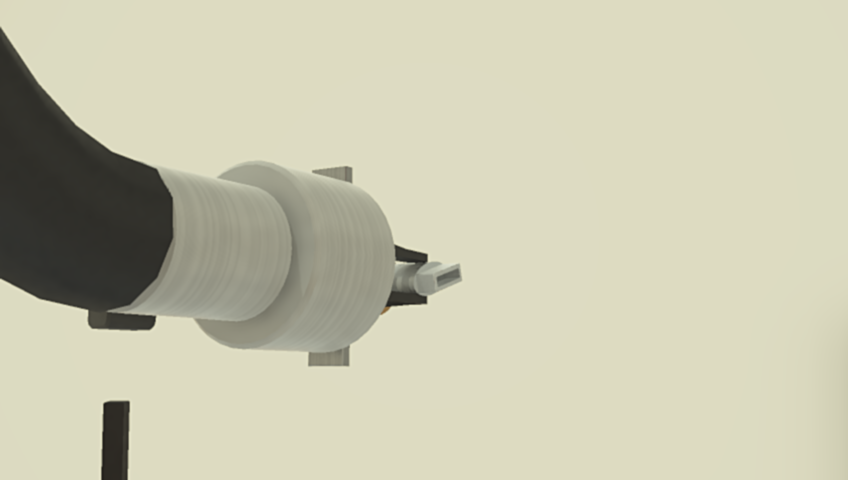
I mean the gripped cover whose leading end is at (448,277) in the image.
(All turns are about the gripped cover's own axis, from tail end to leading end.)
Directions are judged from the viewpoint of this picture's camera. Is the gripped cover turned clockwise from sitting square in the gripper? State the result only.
no
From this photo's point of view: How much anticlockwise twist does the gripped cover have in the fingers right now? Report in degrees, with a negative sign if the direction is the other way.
+16
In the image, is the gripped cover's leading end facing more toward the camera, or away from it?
toward
